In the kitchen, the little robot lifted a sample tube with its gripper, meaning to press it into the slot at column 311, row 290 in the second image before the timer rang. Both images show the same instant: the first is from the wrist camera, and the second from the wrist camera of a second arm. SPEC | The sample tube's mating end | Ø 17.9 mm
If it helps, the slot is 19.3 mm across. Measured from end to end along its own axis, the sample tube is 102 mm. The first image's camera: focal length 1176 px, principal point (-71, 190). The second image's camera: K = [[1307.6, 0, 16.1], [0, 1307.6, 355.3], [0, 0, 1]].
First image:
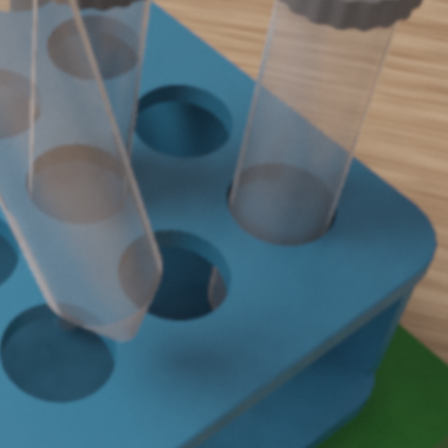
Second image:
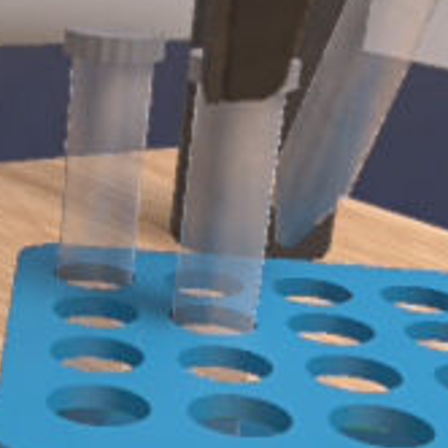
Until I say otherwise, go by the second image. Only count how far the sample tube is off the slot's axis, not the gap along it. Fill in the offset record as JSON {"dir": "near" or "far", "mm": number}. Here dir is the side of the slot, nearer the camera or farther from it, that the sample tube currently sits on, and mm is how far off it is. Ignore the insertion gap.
{"dir": "far", "mm": 6}
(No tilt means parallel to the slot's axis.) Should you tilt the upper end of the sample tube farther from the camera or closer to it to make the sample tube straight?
farther
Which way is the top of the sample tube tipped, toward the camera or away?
toward
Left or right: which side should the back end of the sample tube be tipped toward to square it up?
Left
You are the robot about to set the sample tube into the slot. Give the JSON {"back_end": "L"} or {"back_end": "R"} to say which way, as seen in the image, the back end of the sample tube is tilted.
{"back_end": "R"}
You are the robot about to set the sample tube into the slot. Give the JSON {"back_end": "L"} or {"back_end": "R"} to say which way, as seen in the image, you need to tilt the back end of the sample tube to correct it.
{"back_end": "L"}
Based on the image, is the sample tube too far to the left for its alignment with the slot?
Yes
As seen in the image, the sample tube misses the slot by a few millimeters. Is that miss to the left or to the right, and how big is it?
To the left, 8 mm
